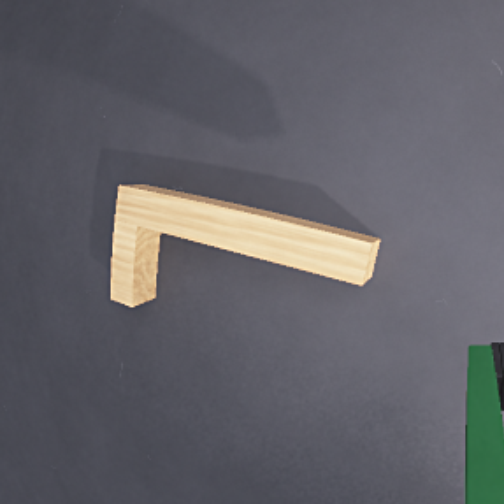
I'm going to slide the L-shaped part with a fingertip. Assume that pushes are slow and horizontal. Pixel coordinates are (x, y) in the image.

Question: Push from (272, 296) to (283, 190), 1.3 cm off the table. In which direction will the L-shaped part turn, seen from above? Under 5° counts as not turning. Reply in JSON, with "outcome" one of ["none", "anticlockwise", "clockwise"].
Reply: {"outcome": "anticlockwise"}
